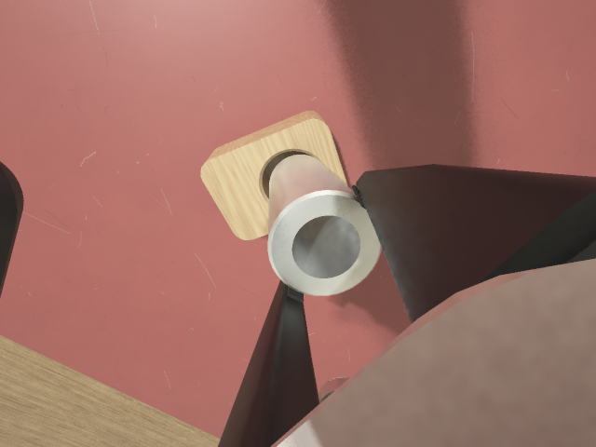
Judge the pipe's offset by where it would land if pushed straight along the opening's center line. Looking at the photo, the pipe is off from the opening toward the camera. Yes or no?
Yes
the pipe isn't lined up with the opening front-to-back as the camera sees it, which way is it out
forward, toward the camera
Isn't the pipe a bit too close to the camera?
Yes
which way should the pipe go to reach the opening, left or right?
left
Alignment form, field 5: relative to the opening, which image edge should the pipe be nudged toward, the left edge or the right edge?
Left edge
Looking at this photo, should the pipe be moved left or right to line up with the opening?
It should be moved left.
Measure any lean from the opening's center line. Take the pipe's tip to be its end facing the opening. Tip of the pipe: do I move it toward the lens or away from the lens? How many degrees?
Toward the lens, 9°
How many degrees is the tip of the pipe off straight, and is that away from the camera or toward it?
9°, away from the camera
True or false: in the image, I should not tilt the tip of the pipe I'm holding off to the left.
True
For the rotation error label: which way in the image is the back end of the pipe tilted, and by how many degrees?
Right, 4°
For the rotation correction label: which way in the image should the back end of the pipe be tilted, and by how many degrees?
Left, 4°
